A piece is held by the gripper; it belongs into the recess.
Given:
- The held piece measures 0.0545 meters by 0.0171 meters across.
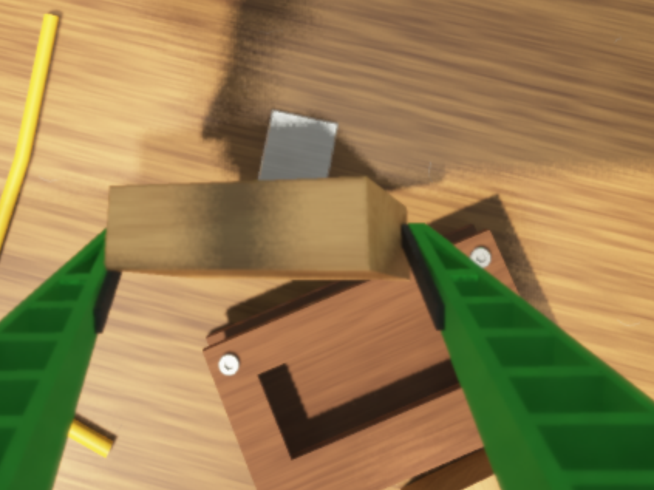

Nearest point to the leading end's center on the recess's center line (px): [389, 391]

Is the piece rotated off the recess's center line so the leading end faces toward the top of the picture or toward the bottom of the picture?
Down

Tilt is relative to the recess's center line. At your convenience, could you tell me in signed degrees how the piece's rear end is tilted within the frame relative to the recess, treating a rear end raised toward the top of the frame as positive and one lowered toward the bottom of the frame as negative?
+10°

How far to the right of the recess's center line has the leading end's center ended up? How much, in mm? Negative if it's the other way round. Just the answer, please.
-21.5

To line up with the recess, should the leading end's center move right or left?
Right
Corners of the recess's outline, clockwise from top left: [256, 374], [465, 286], [502, 370], [291, 460]
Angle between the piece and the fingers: 34°
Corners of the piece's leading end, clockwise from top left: [202, 214], [405, 209], [408, 277], [200, 276]
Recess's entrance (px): [379, 372]
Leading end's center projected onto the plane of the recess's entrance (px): [296, 237]

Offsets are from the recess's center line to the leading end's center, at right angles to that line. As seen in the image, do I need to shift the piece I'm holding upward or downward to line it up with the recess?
downward

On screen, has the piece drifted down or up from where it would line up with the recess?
Up

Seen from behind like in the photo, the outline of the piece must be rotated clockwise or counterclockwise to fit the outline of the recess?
counterclockwise
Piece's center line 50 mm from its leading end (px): [232, 225]
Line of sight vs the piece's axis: 16°
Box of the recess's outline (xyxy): [256, 286, 502, 460]

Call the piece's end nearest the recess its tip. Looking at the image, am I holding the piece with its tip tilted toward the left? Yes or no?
No

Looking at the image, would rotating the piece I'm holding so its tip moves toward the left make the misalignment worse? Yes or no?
No
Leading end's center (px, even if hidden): [299, 244]
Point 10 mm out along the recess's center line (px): [384, 382]
